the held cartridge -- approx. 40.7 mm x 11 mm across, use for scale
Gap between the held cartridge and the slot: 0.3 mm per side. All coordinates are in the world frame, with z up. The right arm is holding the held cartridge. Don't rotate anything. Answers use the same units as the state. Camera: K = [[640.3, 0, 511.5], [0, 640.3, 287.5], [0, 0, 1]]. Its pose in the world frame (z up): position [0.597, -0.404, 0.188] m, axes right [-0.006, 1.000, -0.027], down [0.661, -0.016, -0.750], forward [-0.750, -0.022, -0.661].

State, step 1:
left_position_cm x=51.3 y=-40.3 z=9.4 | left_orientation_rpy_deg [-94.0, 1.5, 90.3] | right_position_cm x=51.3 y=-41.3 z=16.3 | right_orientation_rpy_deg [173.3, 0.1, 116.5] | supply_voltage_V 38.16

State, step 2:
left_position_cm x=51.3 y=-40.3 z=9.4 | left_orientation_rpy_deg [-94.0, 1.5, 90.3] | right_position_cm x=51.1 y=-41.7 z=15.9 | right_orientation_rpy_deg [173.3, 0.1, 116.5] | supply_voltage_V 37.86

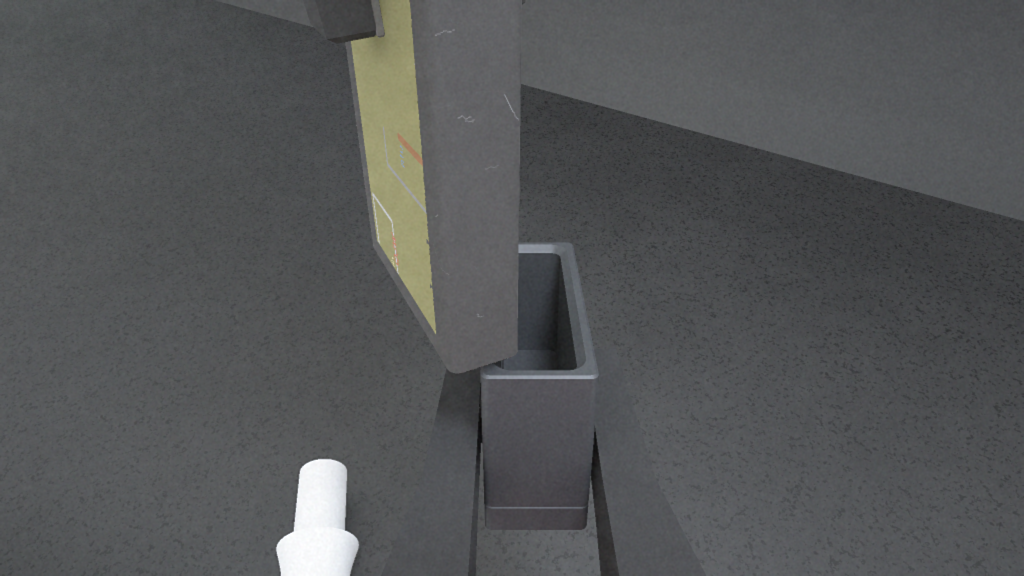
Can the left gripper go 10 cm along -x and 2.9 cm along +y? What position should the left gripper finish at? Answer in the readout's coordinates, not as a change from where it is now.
x=41.3 y=-37.4 z=9.4

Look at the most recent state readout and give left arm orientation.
[-94.0, 1.5, 90.3]

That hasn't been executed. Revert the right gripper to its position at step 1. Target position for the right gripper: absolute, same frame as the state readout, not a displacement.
x=51.3 y=-41.3 z=16.3
